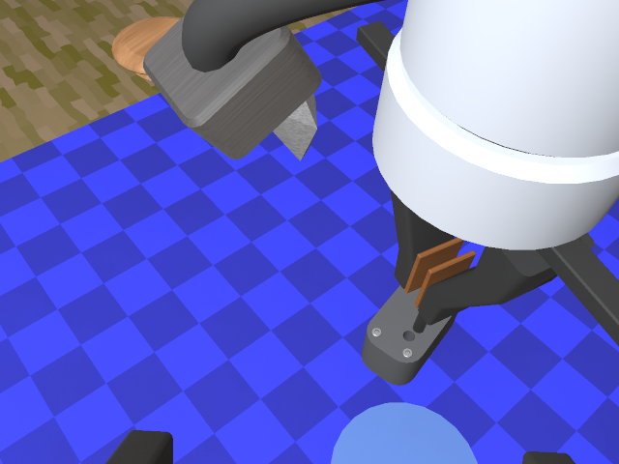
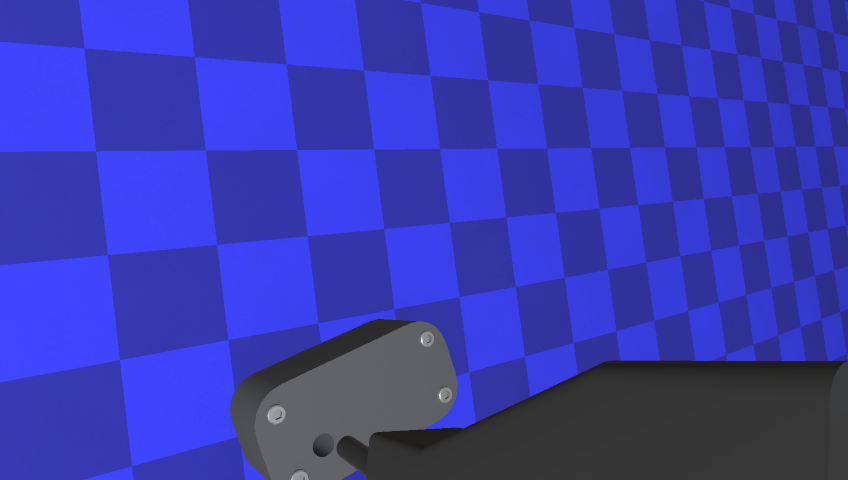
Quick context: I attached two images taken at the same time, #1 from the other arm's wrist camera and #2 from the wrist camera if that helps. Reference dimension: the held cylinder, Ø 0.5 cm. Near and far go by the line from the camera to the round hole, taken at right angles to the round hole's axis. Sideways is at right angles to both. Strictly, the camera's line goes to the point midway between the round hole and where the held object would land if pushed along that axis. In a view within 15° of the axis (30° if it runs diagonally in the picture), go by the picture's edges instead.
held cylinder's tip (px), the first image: (418, 327)
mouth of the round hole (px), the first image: (409, 336)
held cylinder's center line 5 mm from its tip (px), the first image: (420, 322)
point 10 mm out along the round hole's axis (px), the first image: (413, 324)
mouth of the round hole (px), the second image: (323, 445)
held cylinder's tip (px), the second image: (346, 446)
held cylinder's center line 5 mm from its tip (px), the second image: (355, 453)
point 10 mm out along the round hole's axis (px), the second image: (341, 455)
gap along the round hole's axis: 4 mm
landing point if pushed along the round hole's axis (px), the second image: (340, 443)
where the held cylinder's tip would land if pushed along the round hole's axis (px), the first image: (417, 332)
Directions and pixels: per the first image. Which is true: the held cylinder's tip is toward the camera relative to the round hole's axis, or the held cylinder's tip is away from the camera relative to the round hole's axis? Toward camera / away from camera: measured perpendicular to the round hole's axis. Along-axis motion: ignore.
away
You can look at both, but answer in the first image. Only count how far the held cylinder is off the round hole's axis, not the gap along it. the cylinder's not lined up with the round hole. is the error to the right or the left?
to the right
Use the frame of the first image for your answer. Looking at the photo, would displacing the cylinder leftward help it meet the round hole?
Yes
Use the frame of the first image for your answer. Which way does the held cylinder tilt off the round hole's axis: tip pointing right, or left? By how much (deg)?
2° left
